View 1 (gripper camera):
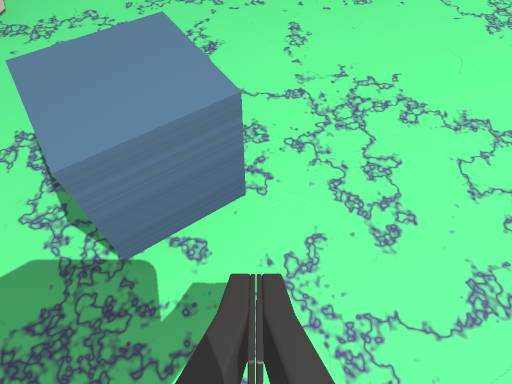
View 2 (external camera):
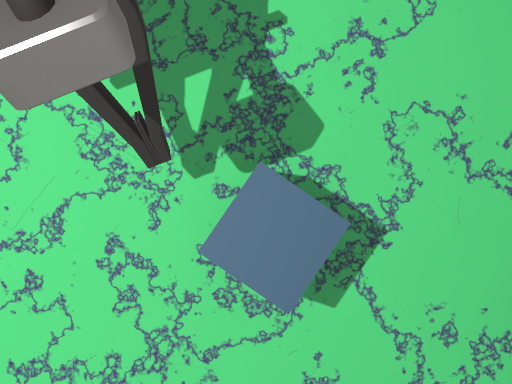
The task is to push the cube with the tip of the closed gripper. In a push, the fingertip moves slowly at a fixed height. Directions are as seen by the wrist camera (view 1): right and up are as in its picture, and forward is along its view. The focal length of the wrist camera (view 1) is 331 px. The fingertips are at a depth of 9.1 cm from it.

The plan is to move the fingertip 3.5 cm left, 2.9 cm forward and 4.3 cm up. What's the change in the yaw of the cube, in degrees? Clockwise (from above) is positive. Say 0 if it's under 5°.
0
